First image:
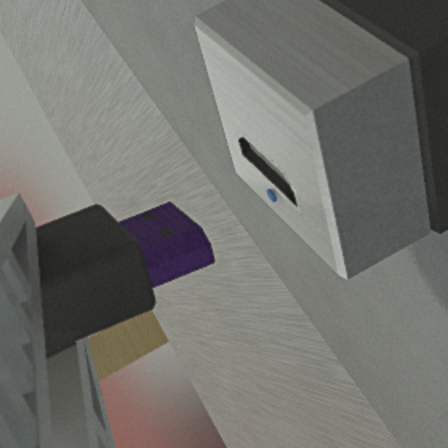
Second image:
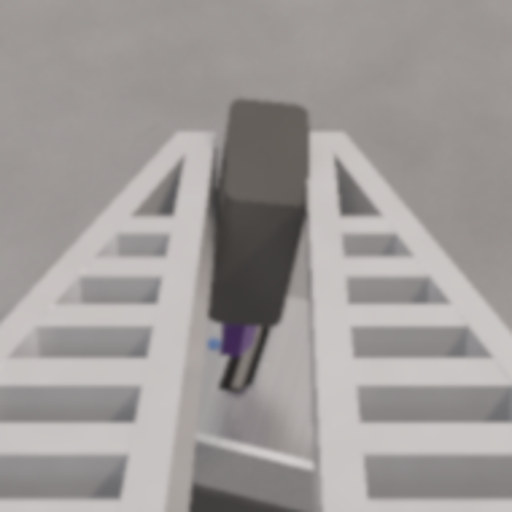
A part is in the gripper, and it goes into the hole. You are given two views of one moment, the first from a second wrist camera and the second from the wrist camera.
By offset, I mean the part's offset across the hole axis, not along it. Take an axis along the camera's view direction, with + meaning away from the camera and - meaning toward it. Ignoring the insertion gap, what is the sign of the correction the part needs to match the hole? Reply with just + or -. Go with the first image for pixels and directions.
+
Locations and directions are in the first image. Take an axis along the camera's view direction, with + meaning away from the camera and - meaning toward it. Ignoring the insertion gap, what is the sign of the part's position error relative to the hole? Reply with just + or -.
-
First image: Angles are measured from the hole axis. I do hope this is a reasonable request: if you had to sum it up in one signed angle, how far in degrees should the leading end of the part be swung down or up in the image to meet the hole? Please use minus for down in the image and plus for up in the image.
+6.6°
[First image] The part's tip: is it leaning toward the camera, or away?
away
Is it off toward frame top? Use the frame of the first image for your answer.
No
